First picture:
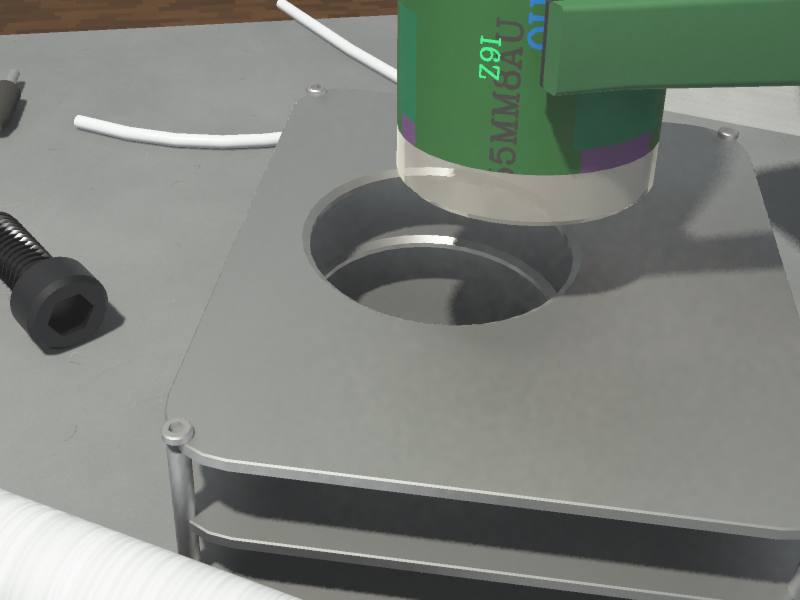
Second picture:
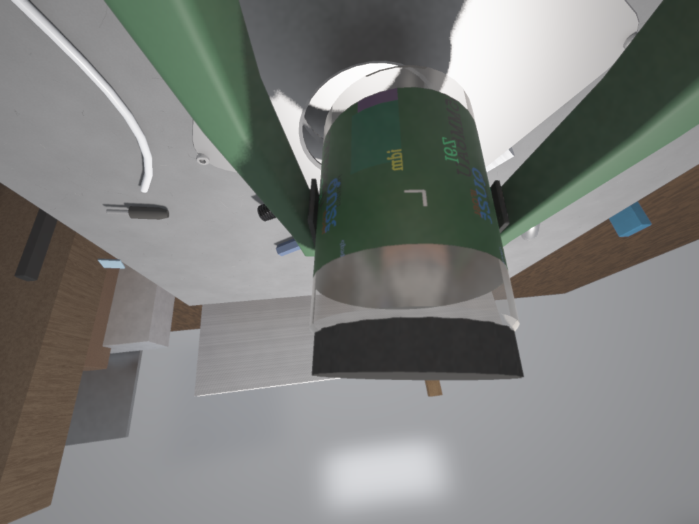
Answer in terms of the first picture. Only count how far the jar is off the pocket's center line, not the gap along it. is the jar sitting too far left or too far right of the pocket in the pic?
too far right
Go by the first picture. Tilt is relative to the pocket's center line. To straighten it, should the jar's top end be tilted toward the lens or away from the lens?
Toward the lens, 7 degrees.
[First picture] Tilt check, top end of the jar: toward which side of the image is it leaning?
Left
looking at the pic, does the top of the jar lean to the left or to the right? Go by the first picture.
left
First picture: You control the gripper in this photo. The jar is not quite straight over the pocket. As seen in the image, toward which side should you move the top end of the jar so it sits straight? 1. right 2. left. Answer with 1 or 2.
1
